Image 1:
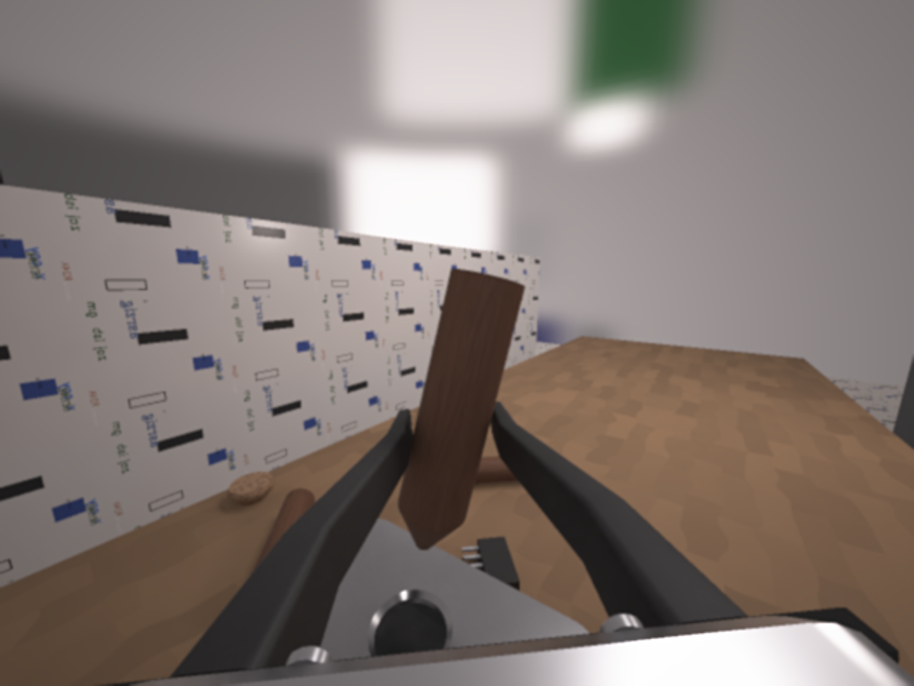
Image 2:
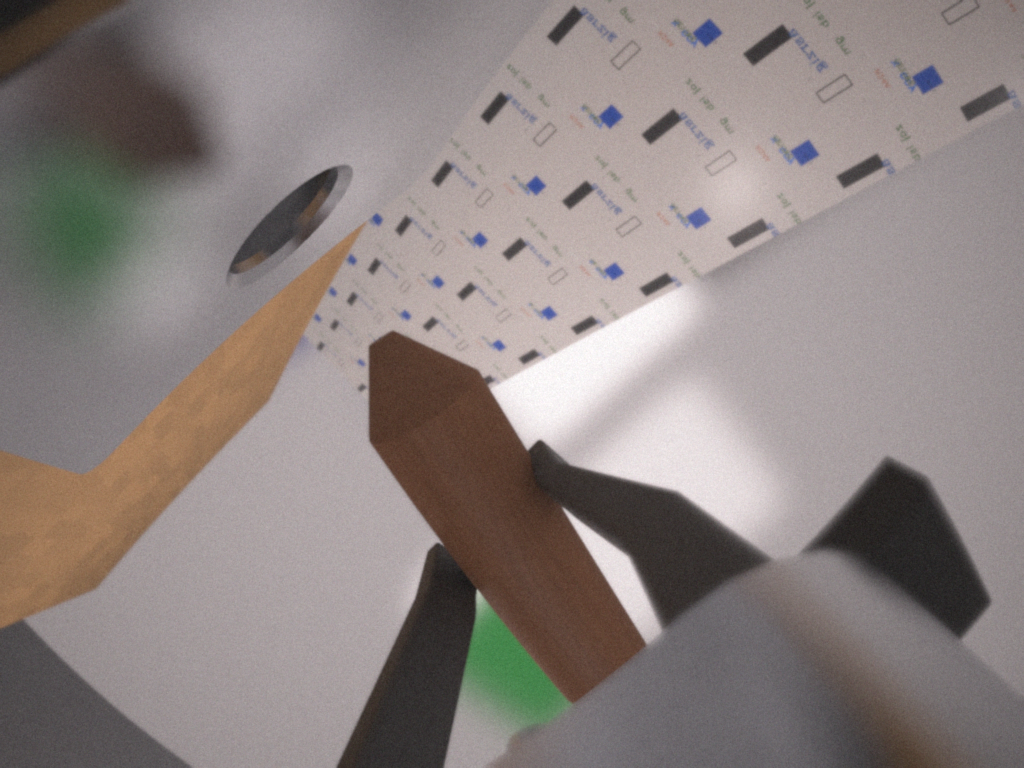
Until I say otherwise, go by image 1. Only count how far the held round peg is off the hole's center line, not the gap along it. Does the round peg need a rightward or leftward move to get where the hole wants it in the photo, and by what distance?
Leftward, 5.4 mm
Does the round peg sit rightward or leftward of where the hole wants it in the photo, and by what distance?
Rightward, 5.4 mm
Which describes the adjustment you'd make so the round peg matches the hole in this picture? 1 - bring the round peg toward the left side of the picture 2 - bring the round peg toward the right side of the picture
1
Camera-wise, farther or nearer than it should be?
Farther
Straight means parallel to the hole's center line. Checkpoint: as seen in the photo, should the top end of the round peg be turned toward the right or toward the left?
left
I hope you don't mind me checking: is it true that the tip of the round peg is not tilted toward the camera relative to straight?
No
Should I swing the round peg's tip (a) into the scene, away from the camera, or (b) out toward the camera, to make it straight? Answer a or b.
a
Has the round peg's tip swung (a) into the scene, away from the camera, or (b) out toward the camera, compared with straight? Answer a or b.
b
